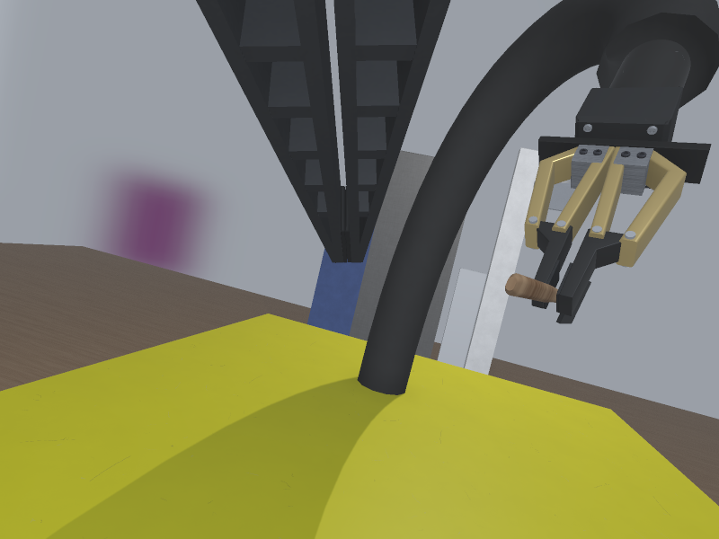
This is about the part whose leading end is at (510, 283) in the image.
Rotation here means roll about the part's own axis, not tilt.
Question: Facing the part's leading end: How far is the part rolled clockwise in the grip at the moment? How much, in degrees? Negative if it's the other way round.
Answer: 9.3
